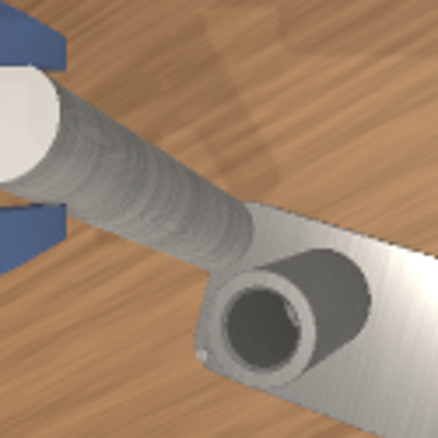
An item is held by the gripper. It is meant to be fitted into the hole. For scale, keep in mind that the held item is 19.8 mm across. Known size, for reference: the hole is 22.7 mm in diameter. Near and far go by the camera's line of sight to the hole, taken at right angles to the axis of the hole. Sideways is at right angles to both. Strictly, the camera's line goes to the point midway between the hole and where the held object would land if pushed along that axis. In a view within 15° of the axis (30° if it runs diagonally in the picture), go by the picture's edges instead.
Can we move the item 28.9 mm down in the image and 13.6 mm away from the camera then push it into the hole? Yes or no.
No. Tilt the item's tail end 13° down in the image and 10° away from the camera, pivoting on its tip. Then make that move, and guide it straight in.
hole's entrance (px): (259,329)
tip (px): (217,232)
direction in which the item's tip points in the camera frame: [0.24, 0.27, 0.93]
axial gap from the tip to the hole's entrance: 33.8 mm
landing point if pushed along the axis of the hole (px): (267,221)
